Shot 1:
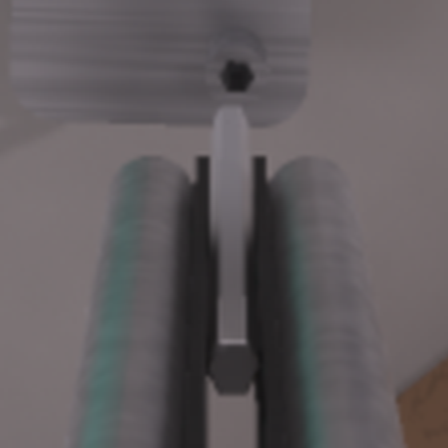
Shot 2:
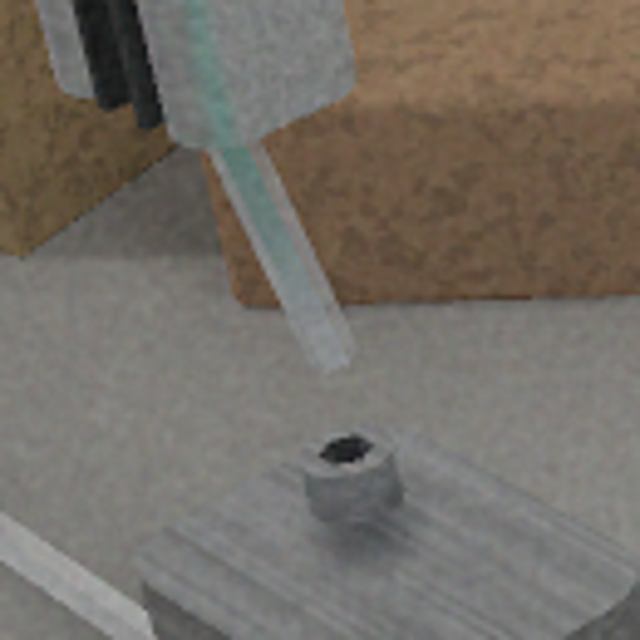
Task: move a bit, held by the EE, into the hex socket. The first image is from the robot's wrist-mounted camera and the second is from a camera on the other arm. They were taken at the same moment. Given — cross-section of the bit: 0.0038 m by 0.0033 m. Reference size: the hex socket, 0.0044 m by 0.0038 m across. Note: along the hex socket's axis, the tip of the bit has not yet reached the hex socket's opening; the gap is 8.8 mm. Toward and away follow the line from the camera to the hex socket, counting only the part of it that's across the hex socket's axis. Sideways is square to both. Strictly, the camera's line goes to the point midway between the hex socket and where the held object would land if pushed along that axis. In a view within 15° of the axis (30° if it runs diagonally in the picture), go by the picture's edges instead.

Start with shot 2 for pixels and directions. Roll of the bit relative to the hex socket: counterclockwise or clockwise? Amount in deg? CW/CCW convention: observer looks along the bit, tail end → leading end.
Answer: Can't tell exactly from this view: somewhere between 12° clockwise and 18° counterclockwise. A closer look or another angle would help.
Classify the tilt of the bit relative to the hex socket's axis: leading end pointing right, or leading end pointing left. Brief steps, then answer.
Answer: Leading end at (335, 358)
20 mm back along its center line: (242, 161)
If it were straight, that would be at (285, 134)
The difference has a component of 48.4 px left
At about 14.11 px/mm, that's 48.4 / 14.11 = 3.4 mm
Its tail end leans asin(3.4 / 20) = 10° that way, so its leading end points right
=> right
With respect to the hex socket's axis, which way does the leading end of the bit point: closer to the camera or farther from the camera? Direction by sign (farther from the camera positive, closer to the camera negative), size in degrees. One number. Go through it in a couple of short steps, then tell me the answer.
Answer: If it were straight, the bit would be seen about 60° from end-on
It's seen about 54° from end-on
Its tail end leans 60 - 54 = 6° closer to the camera, so its leading end points farther from the camera
=> 6
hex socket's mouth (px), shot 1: (236, 76)
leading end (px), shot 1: (230, 121)
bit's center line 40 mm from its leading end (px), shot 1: (232, 315)
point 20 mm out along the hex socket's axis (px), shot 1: (239, 181)
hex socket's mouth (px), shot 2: (346, 450)
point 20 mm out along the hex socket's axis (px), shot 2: (297, 233)
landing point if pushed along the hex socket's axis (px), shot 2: (356, 452)
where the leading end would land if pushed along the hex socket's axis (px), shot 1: (229, 79)
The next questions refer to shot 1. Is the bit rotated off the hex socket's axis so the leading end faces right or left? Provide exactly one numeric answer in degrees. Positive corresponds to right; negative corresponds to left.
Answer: 0
